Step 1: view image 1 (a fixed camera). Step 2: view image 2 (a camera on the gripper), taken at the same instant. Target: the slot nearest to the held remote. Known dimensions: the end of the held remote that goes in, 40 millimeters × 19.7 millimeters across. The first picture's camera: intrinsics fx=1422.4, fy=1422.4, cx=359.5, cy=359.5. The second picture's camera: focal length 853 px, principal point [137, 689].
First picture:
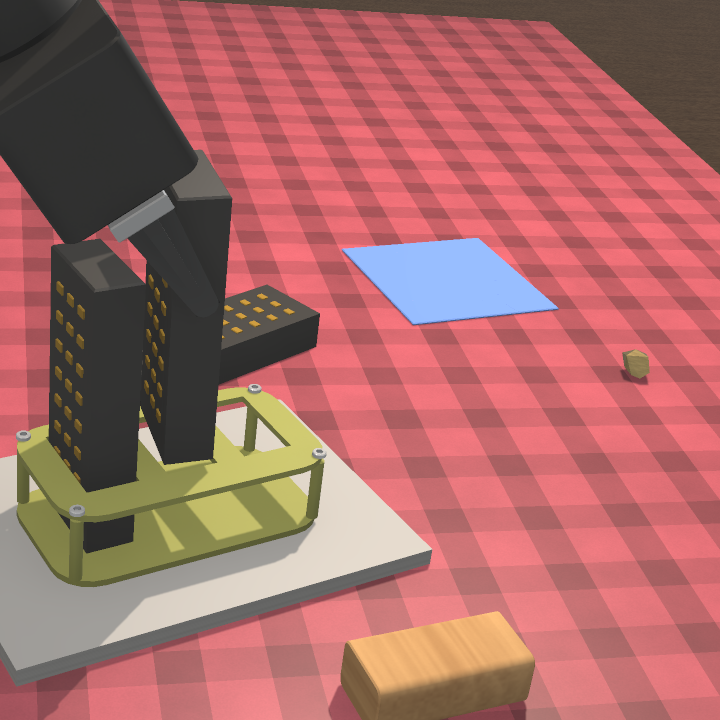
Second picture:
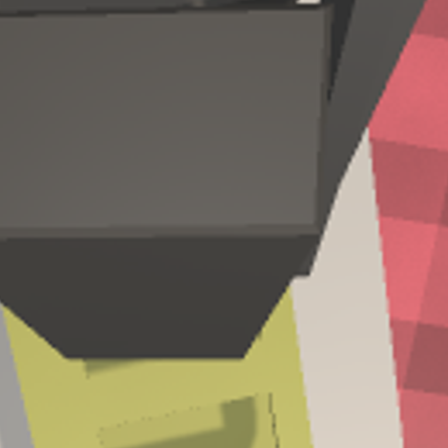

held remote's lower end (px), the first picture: [175, 434]
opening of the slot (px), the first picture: [169, 441]
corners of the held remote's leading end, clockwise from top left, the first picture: [142, 409], [186, 405], [210, 459], [165, 464]
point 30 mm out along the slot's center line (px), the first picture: [173, 376]
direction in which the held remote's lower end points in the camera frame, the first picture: [-0.11, 0.84, 0.53]
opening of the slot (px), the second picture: [165, 309]
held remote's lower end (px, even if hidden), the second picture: [155, 314]
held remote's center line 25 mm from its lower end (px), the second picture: [151, 293]
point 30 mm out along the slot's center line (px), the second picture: [170, 287]
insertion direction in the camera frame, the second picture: [0.00, -0.28, 0.96]
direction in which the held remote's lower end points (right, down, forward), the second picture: [0.05, -0.26, 0.96]
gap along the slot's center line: 5 mm
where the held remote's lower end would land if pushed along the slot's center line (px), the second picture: [155, 317]
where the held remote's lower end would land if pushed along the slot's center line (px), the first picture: [175, 444]
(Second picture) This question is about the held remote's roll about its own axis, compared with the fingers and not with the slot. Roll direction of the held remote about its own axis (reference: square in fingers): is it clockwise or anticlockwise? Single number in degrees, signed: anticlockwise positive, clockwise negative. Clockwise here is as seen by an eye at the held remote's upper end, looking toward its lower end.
0
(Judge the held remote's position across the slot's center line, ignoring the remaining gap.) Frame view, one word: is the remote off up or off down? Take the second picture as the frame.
down
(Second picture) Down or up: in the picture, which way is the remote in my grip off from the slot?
down
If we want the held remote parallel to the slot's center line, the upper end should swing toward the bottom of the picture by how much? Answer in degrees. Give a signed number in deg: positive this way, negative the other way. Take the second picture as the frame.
1
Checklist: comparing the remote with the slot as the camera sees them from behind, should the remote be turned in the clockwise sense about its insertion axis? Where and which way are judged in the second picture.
No
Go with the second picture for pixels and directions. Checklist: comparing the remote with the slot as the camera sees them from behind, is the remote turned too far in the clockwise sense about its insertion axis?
Yes
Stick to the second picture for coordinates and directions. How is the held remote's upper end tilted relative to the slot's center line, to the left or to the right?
left
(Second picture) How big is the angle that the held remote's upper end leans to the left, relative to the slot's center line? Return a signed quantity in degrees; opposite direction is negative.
3
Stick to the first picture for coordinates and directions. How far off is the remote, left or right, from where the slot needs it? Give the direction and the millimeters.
2 mm right
